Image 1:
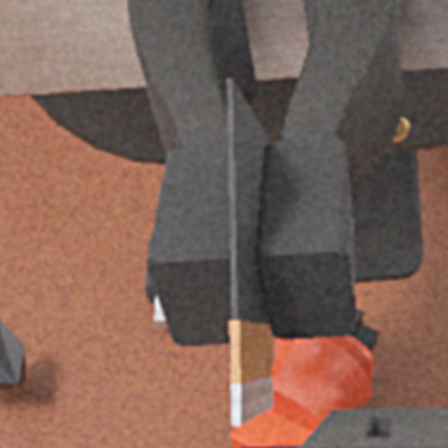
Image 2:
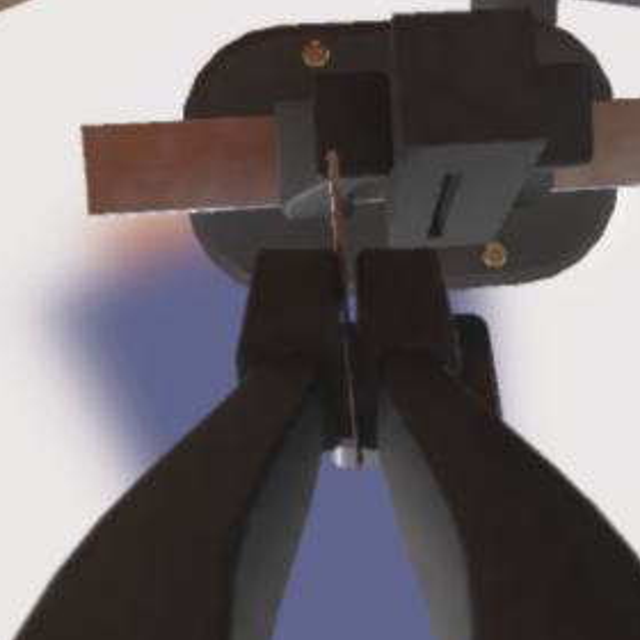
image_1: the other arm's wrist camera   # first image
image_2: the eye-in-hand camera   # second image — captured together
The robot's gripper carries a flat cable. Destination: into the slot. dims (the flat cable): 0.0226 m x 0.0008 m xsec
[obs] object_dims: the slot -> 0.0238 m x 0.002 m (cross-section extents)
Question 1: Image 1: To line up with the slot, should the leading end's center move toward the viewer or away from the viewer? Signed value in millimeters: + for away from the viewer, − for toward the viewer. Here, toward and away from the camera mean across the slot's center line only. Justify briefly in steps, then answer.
Image 1: leading end at (255, 415), slot at (379, 423)
Image 2: leading end at (334, 190), slot at (443, 210)
Let g be the gap along the axis, d the offset away from image 1's camera, and s the offset to the right in image 1
s ≈ -13.0 mm
In image 1 it looks 1.1 mm out along the axis: 1.0 g + 0.09 d + 0.01 s = 1.1
In image 2 it looks -3.6 mm out along the axis: 0.94 g - 0.33 d + 0.02 s = -3.6
Solving: g = 0.3 mm, d = 10.8 mm
=> -10.8
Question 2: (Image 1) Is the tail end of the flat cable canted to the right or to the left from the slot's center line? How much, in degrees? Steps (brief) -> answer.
Leading end at (255, 415)
30 mm back along its center line: (250, 127)
If it were straight, that would be at (242, 128)
The difference has a component of 7.7 px to the right
At about 9.73 px/mm, that's 7.7 / 9.73 = 0.8 mm
Its tail end leans asin(0.8 / 30) = 2° that way, so its leading end points to the left
=> right, 2°
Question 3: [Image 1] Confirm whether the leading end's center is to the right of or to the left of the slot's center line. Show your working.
Leading end at (255, 415), slot at (379, 423)
Gap along the axis ≈ 0.2 mm
Pushed straight in, it lands at (255, 417)
Its miss has a component of 124.0 px to the left
Scale that way ≈ 9.58 px/mm
Offset = 124.0 / 9.58 = 12.9 mm
=> left
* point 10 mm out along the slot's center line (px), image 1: (378, 321)
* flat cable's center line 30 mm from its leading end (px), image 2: (358, 452)
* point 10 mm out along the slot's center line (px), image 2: (451, 285)
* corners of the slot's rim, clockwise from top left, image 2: (445, 175), (463, 174), (441, 238), (427, 239)
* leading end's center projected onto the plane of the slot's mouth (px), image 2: (334, 189)
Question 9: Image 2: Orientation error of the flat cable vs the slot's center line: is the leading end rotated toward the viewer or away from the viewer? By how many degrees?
0°
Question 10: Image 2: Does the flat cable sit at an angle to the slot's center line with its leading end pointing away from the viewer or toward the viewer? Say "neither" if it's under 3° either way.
neither
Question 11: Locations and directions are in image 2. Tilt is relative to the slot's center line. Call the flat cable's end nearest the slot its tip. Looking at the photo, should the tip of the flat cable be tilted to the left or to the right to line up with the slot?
To the right.
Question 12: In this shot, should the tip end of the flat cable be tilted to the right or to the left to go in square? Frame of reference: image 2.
It should be tilted to the right.
